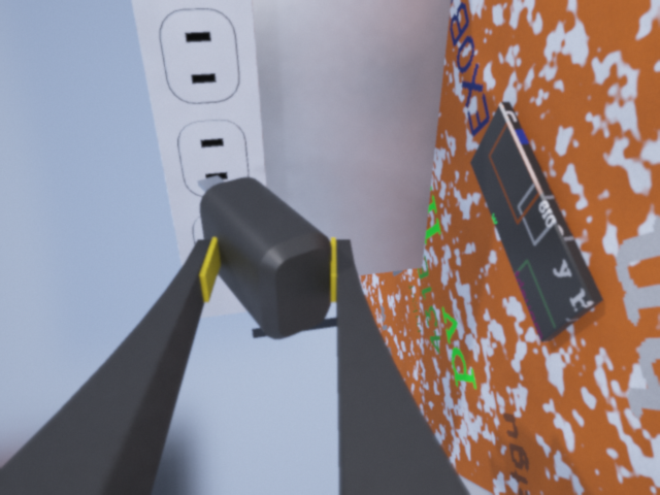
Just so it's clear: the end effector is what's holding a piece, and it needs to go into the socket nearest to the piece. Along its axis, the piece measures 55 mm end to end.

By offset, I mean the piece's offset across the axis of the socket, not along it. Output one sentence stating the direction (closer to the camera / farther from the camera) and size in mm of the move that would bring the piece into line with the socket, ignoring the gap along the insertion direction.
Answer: Move it 0.8 mm farther from the camera.

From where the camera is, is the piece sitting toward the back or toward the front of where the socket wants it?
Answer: front

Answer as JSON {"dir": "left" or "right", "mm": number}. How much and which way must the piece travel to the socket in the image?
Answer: {"dir": "right", "mm": 1.9}

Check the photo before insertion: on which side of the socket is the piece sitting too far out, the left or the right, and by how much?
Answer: The left, 1.9 mm

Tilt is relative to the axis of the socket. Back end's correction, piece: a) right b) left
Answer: b

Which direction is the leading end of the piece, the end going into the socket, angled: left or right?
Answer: left

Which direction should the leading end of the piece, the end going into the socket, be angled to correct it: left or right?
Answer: right
